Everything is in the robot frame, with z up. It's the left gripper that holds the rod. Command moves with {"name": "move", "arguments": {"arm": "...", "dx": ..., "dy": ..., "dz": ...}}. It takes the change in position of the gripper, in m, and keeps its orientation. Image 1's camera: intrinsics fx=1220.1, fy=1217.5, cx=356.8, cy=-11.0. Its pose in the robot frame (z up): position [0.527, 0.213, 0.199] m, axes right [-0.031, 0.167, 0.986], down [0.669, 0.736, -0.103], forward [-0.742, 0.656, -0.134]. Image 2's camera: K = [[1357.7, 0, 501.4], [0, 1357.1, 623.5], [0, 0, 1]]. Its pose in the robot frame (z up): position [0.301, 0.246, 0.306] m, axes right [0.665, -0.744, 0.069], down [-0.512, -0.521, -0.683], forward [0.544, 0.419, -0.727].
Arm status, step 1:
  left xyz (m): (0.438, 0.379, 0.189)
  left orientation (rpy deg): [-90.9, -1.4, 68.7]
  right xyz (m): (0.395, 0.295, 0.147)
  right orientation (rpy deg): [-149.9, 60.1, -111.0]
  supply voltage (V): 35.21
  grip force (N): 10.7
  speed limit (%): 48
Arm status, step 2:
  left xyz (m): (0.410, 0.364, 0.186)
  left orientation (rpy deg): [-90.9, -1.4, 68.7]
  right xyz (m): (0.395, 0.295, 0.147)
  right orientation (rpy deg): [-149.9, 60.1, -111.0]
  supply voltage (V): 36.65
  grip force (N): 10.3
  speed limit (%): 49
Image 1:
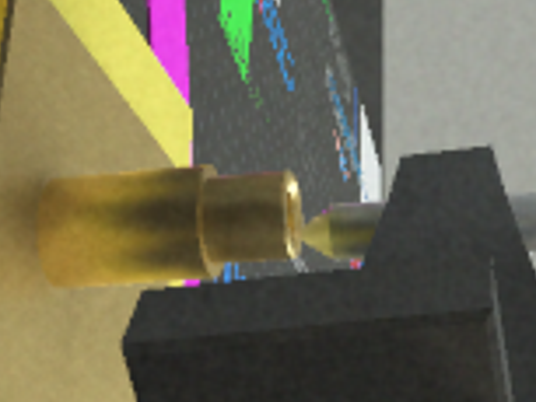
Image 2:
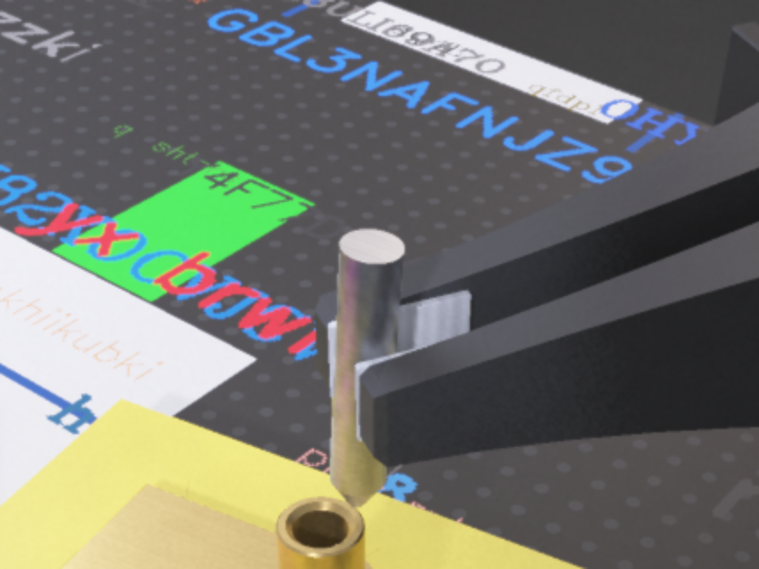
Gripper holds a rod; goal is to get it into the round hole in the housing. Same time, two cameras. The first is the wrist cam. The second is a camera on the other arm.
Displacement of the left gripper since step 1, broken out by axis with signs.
(-0.028, -0.015, -0.003)
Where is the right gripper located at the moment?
(0.395, 0.295, 0.147)
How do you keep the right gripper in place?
{"name": "move", "arguments": {"arm": "right", "dx": 0.000, "dy": 0.000, "dz": 0.000}}
